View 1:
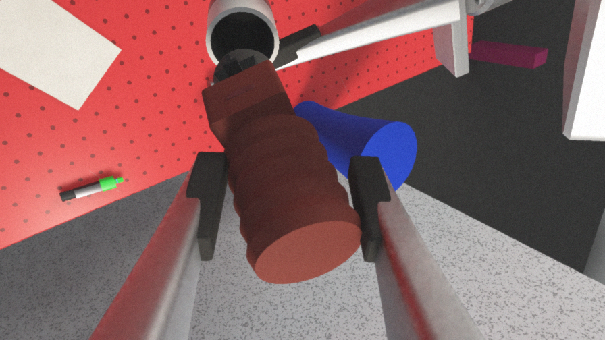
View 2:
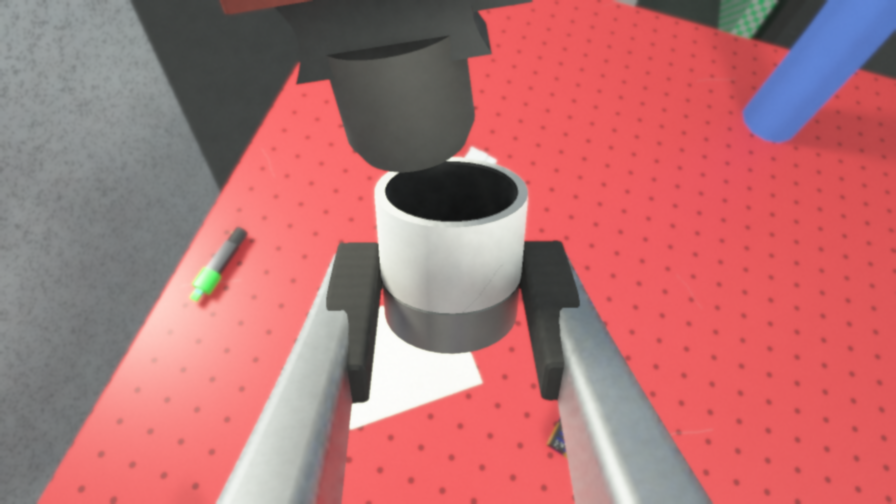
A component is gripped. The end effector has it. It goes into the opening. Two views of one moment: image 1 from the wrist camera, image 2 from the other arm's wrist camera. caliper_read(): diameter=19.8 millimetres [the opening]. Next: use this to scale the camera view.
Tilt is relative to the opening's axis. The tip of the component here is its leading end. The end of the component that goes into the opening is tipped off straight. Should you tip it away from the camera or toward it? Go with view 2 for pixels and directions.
toward
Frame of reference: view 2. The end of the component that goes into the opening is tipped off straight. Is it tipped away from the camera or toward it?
away
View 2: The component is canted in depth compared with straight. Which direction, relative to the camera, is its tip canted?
Away from the camera
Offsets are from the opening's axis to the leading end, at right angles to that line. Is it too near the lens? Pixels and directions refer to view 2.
No
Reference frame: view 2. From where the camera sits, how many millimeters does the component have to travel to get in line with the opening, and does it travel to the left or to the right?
5.5 mm, to the right
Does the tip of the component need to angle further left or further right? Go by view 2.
Further left
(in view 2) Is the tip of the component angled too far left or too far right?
Too far right
